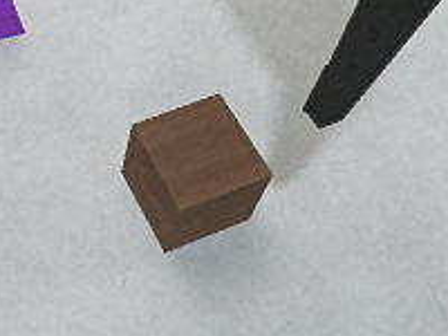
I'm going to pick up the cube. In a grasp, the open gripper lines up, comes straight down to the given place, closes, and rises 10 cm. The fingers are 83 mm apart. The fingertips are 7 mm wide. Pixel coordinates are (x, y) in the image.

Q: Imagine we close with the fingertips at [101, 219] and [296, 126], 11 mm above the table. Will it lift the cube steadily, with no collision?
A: Yes
